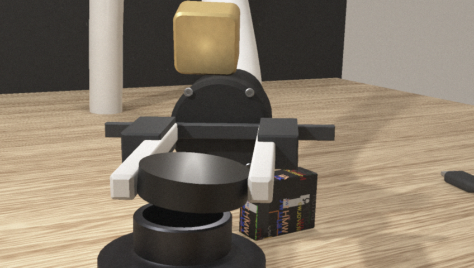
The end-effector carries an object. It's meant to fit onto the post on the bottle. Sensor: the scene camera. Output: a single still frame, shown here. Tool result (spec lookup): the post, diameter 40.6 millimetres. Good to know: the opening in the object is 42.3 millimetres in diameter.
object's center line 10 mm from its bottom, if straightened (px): (192, 170)
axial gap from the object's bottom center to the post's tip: 8.3 mm
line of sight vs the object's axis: 72 degrees
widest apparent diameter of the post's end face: 95 px
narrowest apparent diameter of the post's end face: 32 px
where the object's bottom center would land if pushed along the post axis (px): (192, 213)
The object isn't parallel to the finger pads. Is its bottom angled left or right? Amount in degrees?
left, 6 degrees
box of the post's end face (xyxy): [135, 198, 230, 230]
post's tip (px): (183, 213)
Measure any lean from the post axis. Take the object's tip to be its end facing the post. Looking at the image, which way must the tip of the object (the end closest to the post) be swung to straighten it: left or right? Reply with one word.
right
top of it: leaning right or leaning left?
right
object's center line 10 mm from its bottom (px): (194, 171)
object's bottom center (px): (192, 194)
